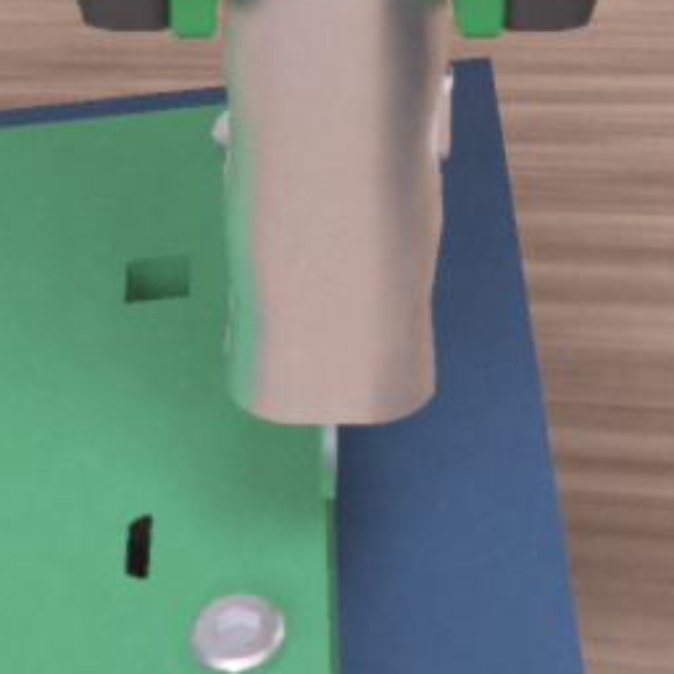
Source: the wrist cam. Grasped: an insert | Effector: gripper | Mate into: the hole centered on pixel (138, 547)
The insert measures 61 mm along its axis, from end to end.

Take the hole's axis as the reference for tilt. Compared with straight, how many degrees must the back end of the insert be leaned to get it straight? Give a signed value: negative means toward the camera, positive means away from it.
-7°

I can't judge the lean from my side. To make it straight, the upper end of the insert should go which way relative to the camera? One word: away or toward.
toward

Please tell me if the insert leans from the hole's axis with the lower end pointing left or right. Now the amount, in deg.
left, 9 deg

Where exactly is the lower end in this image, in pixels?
[327, 476]

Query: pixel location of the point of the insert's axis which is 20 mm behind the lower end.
[331, 204]

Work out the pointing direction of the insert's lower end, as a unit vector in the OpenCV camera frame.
[0.00, 0.90, 0.44]

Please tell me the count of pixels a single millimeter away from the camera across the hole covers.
11.3

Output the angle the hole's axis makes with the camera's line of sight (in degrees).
44 deg

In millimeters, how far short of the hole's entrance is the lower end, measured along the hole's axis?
4.6 mm

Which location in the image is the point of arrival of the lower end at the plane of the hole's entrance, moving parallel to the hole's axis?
[335, 525]

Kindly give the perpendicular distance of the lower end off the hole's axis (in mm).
13.0 mm
